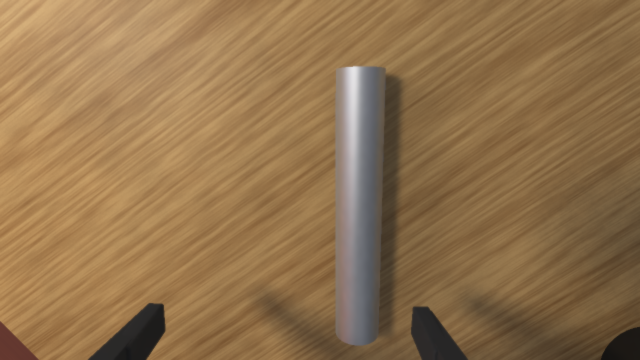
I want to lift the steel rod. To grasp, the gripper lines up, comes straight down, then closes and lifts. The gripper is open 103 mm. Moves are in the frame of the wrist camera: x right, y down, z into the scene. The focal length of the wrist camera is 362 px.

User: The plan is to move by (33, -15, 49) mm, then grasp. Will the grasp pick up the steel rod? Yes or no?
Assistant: Yes
